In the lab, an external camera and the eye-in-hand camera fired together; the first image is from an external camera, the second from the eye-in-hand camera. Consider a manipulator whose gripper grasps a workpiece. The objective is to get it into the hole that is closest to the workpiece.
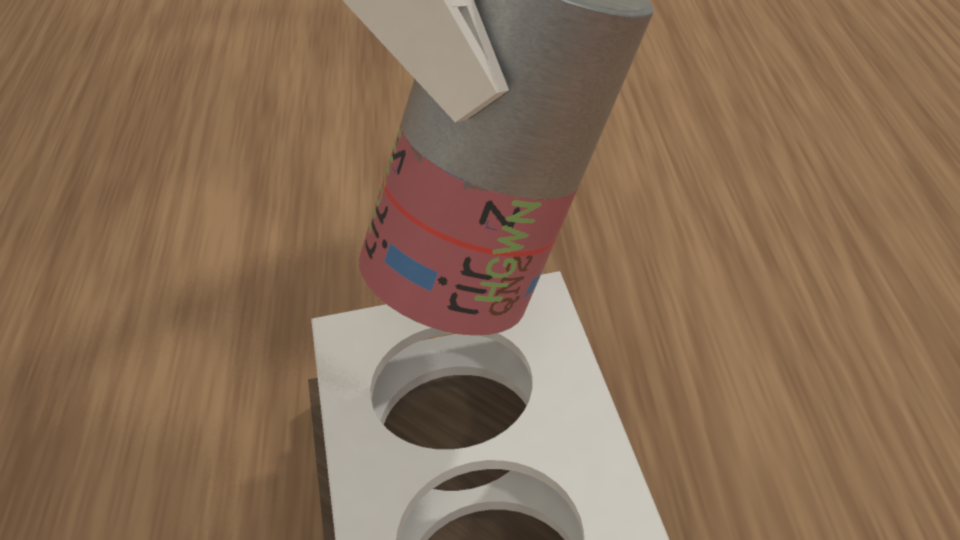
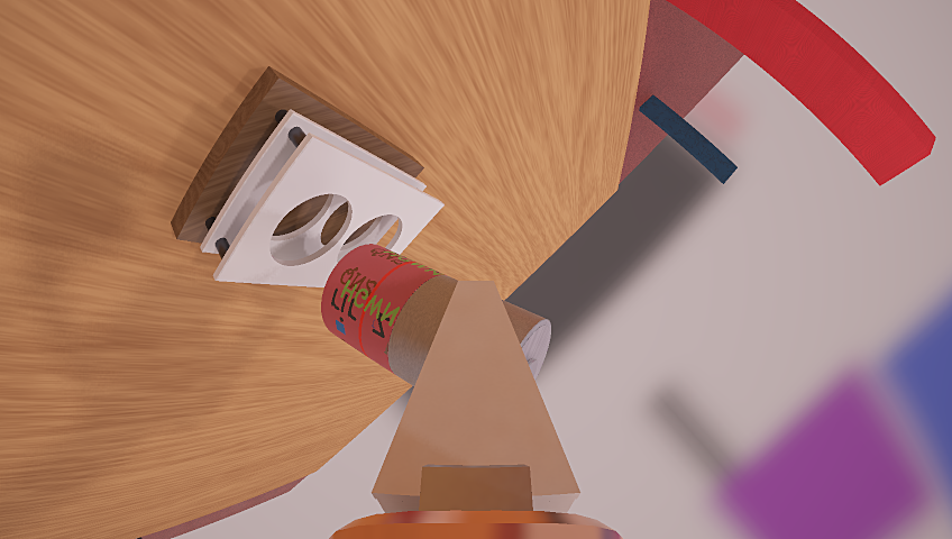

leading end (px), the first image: (442, 282)
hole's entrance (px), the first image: (451, 383)
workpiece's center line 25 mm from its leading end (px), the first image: (485, 167)
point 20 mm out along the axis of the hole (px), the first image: (442, 316)
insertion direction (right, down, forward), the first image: [0.06, 0.73, 0.68]
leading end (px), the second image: (359, 291)
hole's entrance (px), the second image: (312, 231)
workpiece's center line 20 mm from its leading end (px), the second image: (404, 315)
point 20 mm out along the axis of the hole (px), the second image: (340, 271)
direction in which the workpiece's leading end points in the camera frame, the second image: [-0.83, -0.34, 0.44]
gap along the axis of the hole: 30.0 mm
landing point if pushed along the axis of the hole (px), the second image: (315, 230)
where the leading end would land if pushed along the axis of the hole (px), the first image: (455, 385)
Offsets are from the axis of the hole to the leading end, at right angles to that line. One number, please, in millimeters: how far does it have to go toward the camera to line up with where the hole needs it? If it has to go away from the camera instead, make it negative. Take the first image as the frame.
-0.8 mm
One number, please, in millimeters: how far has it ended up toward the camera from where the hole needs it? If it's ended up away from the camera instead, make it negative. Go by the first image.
+0.8 mm
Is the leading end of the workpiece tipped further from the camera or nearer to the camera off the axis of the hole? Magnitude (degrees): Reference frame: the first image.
nearer, 9°
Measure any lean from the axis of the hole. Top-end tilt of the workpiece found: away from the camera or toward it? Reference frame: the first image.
The top end is tilted 9° away from the camera.
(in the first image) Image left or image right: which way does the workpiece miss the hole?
Image right
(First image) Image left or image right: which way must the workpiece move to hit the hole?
Image left
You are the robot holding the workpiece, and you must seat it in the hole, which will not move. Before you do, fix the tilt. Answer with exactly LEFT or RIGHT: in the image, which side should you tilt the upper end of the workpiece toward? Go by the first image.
LEFT
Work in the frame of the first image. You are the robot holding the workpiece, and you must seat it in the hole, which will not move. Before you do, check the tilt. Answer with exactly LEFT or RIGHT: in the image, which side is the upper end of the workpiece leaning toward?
RIGHT
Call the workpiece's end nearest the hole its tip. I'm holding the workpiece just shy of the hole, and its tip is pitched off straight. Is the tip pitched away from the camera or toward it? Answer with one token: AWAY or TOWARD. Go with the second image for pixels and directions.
AWAY
